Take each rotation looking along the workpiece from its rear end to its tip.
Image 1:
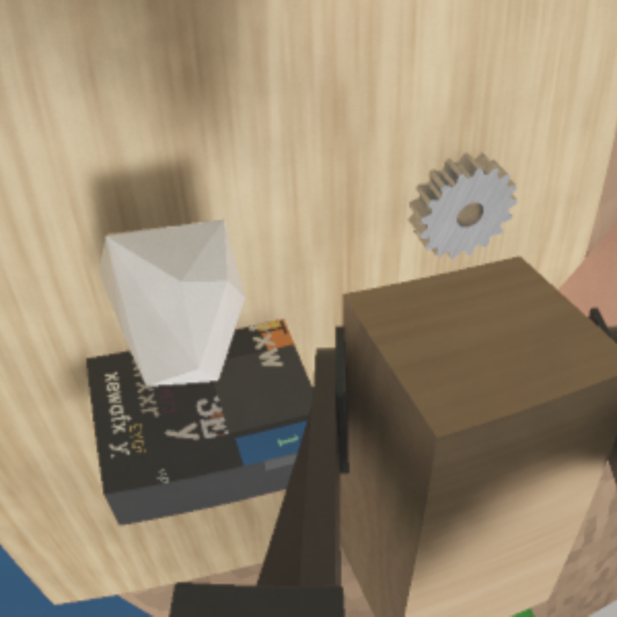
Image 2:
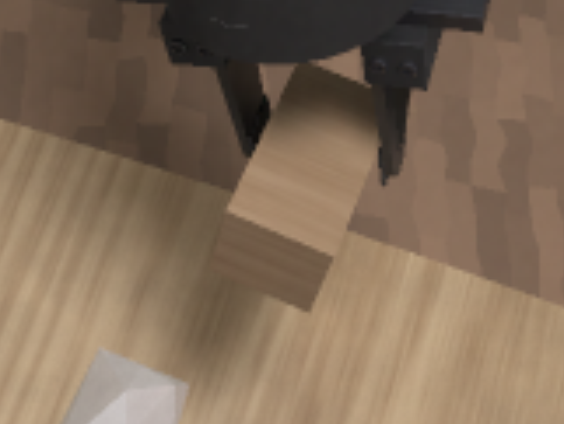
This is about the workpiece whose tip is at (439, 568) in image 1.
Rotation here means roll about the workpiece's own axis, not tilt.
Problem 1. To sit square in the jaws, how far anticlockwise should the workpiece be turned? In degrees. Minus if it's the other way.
-20
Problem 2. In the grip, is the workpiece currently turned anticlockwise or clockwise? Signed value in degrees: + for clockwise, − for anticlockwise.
-20
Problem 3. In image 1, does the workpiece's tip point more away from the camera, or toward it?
away
